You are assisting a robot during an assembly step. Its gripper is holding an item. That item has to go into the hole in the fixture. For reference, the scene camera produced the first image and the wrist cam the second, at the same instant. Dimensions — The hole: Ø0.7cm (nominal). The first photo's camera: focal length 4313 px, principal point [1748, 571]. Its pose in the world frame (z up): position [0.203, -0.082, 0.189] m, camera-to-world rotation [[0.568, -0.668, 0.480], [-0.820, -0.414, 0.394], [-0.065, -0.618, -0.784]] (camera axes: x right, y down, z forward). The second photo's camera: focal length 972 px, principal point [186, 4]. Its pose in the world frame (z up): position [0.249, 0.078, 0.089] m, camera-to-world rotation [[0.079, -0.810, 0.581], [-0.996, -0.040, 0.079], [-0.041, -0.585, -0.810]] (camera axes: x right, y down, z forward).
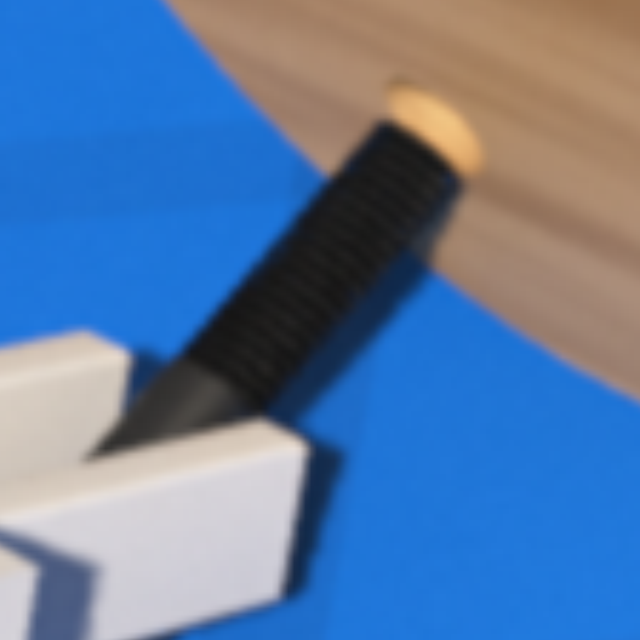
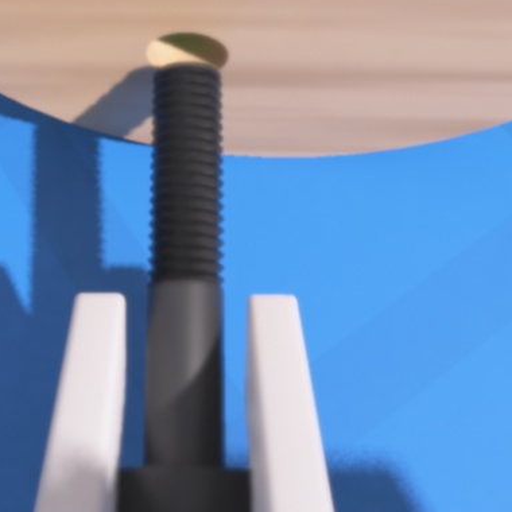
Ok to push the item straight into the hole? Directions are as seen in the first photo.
No. Swing the item's back end 6° toward the top of the picture and 4° toward the viewer, pivoting on its tip. Then push it straight in.
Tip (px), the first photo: [420, 153]
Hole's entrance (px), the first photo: [434, 127]
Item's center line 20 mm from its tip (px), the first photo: [190, 421]
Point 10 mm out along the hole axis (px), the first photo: [309, 242]
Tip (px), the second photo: [187, 74]
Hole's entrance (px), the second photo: [187, 55]
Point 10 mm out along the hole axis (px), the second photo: [182, 161]
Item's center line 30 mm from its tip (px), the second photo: [184, 464]
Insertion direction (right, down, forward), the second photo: [0.04, -0.81, 0.58]
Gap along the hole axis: 1.5 mm
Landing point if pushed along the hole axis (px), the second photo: [188, 59]
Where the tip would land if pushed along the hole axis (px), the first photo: [438, 135]

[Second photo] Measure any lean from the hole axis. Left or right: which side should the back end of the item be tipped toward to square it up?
Left

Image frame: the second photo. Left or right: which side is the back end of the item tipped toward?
Right
